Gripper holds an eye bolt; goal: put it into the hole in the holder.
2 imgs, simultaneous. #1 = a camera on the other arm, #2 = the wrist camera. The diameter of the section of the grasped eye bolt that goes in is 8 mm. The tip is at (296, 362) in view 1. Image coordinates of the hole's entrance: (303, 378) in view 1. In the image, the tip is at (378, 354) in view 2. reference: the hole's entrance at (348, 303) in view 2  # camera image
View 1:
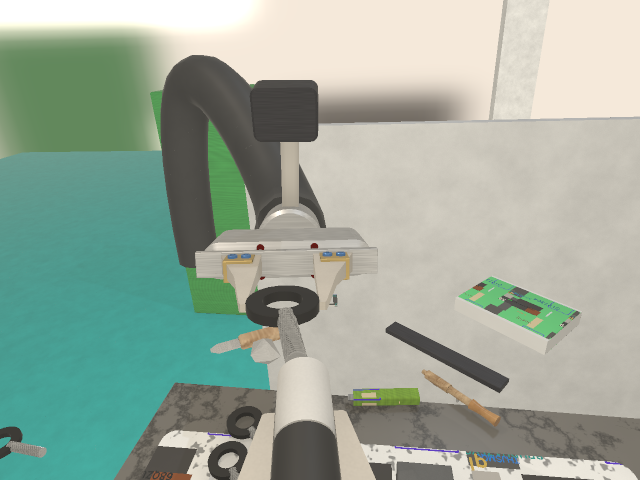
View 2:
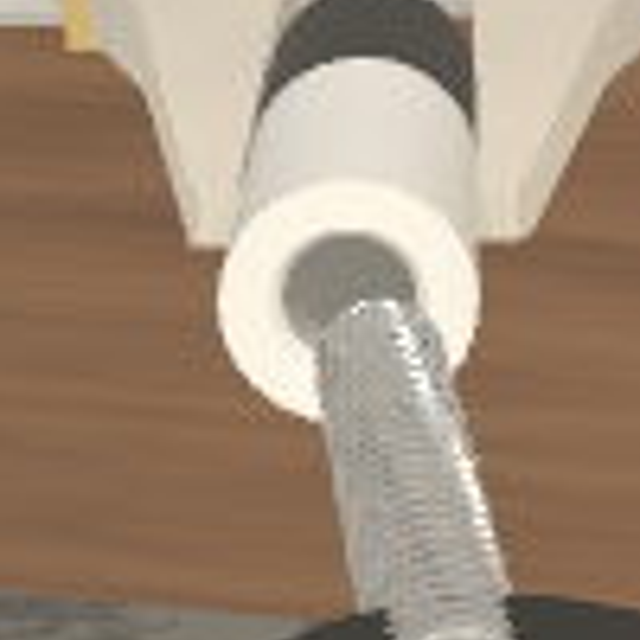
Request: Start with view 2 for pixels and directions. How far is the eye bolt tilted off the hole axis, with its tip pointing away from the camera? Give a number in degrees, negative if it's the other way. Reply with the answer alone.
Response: -3.9
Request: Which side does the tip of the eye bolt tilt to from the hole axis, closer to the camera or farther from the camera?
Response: Closer
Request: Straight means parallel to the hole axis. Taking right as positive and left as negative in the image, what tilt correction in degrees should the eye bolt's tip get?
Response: 8.4°
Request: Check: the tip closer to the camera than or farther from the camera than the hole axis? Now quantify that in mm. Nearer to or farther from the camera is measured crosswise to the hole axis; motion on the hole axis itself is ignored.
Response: Closer, 0.3 mm
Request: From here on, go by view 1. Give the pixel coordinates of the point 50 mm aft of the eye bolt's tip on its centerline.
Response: (281, 299)
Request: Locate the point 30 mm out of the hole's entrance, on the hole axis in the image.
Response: (302, 325)
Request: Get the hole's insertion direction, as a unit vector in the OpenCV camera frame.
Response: [0.05, 0.36, -0.93]
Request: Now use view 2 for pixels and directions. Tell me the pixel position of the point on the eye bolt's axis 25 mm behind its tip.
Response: (431, 589)
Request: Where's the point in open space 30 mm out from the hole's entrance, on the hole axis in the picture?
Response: (324, 530)
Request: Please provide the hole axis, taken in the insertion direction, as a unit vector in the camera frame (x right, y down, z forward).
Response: [-0.07, -0.21, 0.98]
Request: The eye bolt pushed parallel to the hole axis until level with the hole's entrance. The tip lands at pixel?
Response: (382, 301)
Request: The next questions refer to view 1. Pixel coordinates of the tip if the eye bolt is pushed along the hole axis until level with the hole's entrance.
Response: (296, 378)
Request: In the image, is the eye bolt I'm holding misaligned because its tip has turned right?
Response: Yes
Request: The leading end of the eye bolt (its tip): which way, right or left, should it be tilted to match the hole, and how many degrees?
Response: Left, 7.9°
